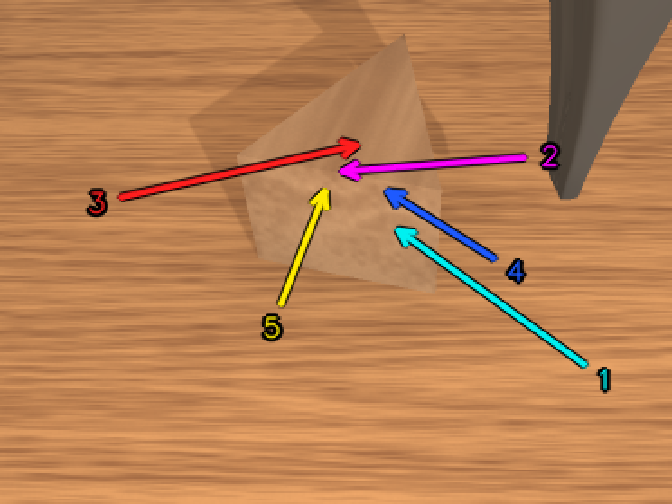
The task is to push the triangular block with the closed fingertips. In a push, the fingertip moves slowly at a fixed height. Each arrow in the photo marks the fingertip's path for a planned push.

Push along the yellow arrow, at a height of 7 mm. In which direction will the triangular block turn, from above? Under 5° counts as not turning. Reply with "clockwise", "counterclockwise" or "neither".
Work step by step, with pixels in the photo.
The push goes from [281, 303] to [324, 191].
In the photo, it goes mostly up.
The center of mass is at [365, 173]. Projected to the push's height, it's at [366, 201].
The push's line passes left of the center of mass.
Pushing up, left of the center of mass, turns it clockwise.
Answer: clockwise
